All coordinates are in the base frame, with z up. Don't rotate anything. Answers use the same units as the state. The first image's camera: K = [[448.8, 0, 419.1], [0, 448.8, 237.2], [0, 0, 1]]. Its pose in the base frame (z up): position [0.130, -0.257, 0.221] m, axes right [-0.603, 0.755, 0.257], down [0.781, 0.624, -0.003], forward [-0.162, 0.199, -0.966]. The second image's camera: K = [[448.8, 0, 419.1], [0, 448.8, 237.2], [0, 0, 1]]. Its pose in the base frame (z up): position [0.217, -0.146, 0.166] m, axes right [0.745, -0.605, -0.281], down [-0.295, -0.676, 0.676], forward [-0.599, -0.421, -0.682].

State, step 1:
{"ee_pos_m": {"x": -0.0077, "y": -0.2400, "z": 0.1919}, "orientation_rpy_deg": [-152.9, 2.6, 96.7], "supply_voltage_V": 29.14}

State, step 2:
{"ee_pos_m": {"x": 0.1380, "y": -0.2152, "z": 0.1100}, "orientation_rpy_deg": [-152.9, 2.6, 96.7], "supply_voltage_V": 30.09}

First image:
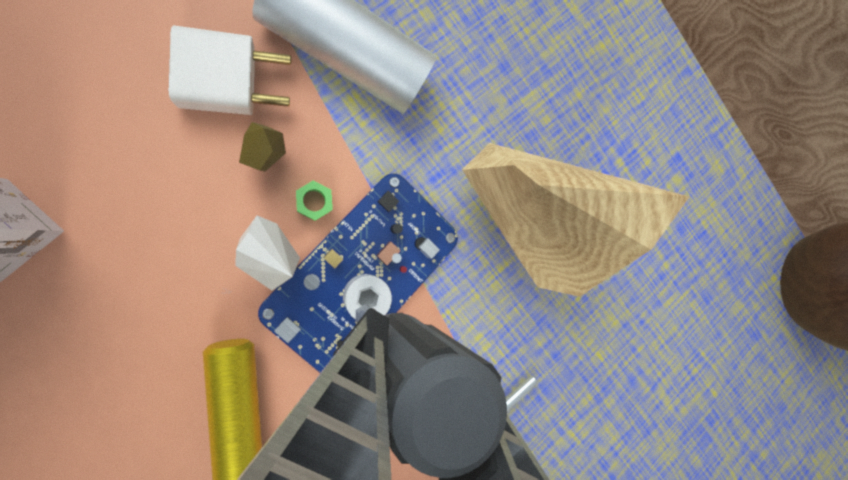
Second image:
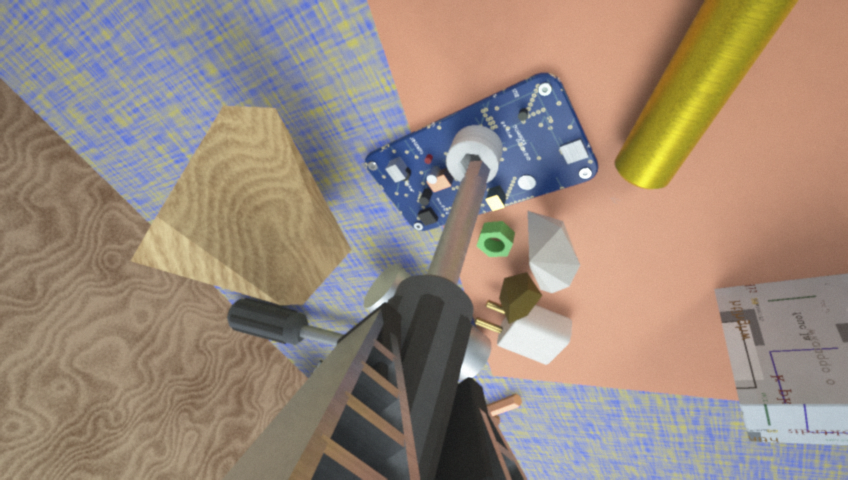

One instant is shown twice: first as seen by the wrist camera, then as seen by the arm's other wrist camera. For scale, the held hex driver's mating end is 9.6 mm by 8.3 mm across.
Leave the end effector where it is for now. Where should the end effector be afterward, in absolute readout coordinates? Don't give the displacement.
{"x": 0.1380, "y": -0.2152, "z": 0.1100}
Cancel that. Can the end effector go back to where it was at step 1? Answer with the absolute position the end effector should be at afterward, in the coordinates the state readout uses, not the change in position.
{"x": -0.0077, "y": -0.2400, "z": 0.1919}
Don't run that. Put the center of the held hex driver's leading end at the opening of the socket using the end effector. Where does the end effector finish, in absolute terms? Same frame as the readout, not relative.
{"x": 0.1318, "y": -0.2162, "z": 0.1012}
